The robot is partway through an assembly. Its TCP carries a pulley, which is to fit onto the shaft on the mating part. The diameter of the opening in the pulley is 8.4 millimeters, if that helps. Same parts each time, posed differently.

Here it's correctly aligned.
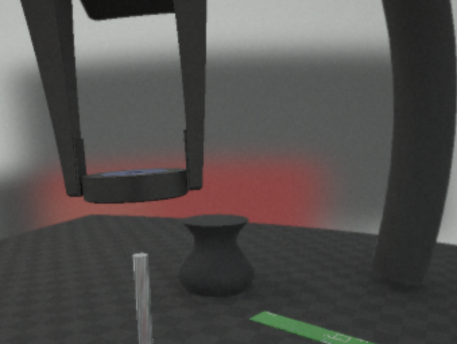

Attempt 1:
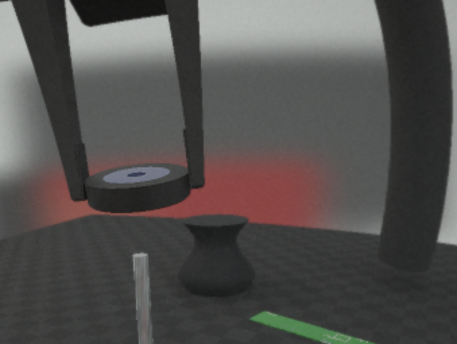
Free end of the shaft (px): [140, 255]
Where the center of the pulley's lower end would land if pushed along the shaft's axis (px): [143, 253]

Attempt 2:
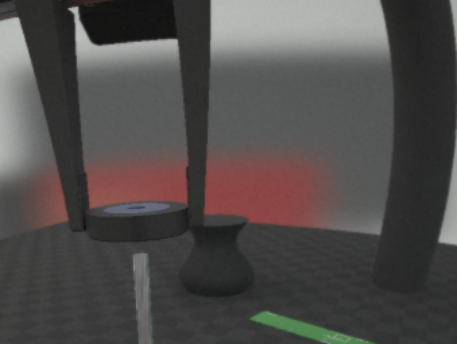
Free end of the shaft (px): [140, 255]
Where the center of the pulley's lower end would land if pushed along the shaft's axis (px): [139, 254]
